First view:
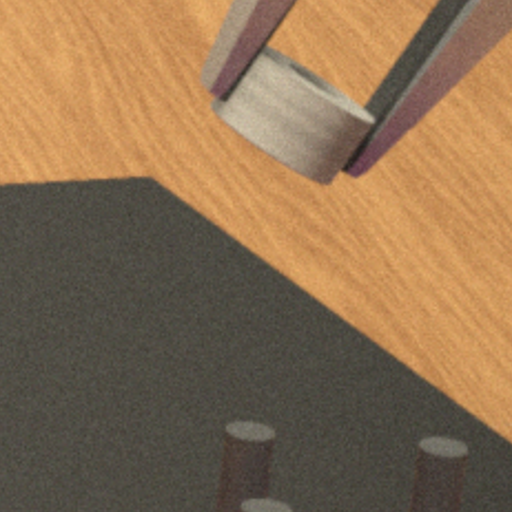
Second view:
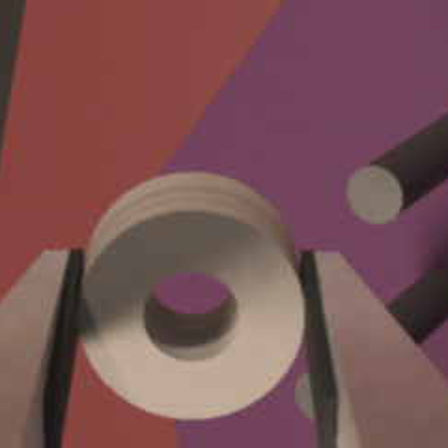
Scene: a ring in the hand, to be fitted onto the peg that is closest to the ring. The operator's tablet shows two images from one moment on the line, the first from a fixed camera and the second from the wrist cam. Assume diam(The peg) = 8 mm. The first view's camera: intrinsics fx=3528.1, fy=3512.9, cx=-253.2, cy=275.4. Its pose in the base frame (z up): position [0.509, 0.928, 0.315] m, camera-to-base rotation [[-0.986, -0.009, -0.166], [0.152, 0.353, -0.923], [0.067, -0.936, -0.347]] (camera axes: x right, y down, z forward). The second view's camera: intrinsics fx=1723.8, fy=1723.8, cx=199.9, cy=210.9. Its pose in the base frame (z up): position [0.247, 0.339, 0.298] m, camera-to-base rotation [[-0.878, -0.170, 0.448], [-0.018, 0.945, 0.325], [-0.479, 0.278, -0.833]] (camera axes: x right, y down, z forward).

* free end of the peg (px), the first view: (250, 430)
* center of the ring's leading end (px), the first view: (269, 145)
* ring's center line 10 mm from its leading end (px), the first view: (304, 94)
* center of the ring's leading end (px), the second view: (191, 272)
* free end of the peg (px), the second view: (374, 195)
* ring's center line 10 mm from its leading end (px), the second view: (191, 307)
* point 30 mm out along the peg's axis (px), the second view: (275, 263)
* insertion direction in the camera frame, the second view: [0.48, -0.28, 0.83]
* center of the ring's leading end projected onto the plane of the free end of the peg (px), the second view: (367, 160)
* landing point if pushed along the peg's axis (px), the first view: (235, 419)
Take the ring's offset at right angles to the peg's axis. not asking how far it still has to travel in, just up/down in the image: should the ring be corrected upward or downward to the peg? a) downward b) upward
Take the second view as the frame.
a
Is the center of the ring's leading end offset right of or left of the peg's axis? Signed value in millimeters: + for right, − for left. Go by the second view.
-1
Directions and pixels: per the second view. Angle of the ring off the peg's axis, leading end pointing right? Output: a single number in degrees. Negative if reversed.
-29
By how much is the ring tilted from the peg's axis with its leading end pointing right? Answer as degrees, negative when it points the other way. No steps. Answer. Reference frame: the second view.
-29
